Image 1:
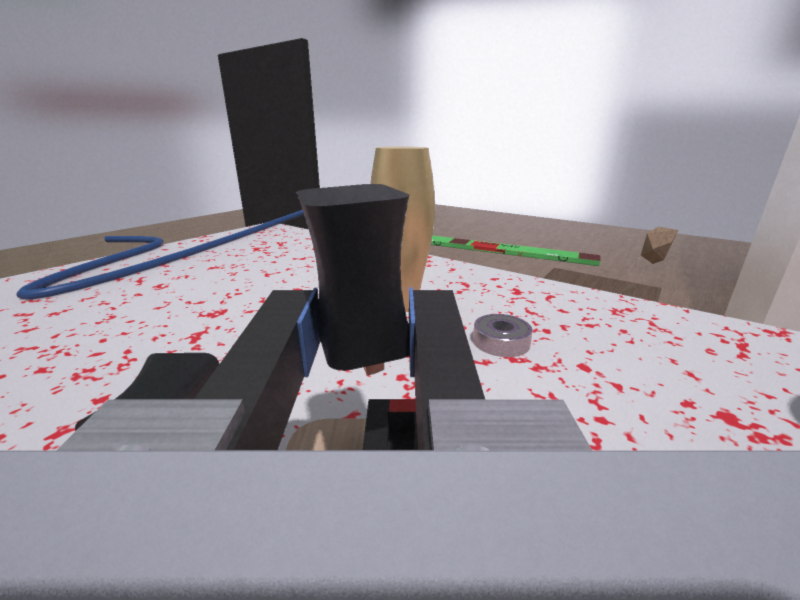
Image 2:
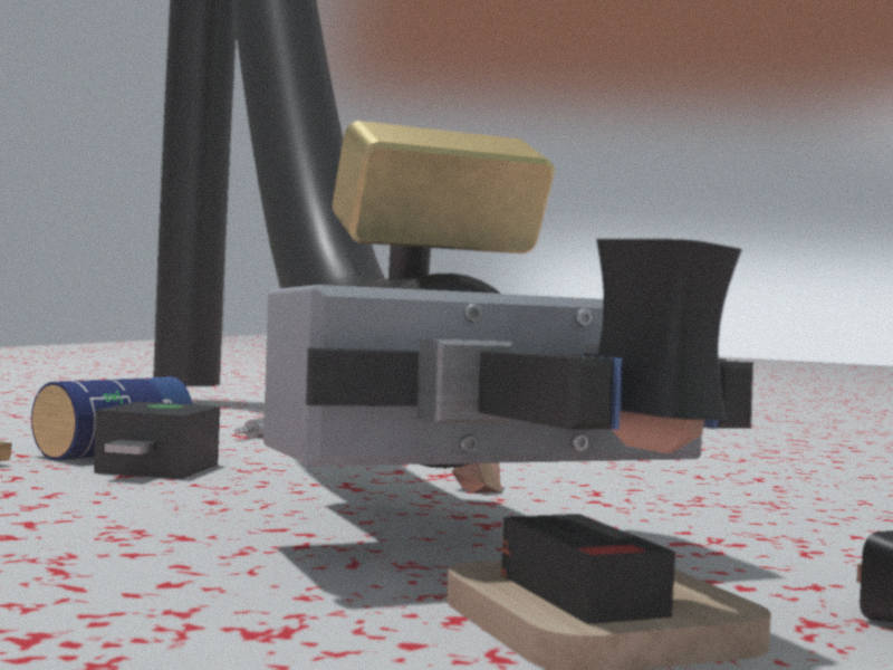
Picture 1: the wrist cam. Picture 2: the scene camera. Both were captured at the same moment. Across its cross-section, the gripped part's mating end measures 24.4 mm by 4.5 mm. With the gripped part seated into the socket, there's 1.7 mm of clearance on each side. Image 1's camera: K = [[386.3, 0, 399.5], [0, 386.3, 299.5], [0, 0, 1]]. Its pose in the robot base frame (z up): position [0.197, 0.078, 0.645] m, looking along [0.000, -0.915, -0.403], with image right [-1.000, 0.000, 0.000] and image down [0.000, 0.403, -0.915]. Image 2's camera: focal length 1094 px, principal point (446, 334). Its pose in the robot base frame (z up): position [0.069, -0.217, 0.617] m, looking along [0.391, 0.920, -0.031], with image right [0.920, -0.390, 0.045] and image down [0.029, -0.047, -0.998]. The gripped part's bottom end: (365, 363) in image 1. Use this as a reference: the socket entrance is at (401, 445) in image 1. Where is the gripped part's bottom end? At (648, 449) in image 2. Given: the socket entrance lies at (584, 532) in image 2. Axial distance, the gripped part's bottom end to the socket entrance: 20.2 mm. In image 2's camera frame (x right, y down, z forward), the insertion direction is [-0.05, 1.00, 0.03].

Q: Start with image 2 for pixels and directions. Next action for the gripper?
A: Swing the gripped part's top 2° left, pivoting on its leading end. Turn it 18° clockwise, as seen from its top. Shift the gripped part 13 mm left and 3 mm away from the camera. Then guide it straight in.

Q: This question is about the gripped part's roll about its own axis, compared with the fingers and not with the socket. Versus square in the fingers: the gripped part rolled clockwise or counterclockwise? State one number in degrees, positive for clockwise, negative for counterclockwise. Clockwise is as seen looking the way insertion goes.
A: -18
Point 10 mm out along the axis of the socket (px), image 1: (401, 416)
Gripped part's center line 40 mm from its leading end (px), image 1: (351, 218)
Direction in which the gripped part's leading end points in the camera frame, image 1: [0.05, 0.92, 0.40]
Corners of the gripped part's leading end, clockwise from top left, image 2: (626, 445), (632, 445), (672, 453), (666, 453)
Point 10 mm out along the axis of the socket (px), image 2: (586, 488)
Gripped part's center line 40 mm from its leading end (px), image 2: (665, 270)
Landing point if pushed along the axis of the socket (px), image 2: (644, 539)
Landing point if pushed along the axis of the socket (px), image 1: (368, 421)

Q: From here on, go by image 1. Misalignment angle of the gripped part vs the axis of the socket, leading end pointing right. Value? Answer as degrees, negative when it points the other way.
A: +3
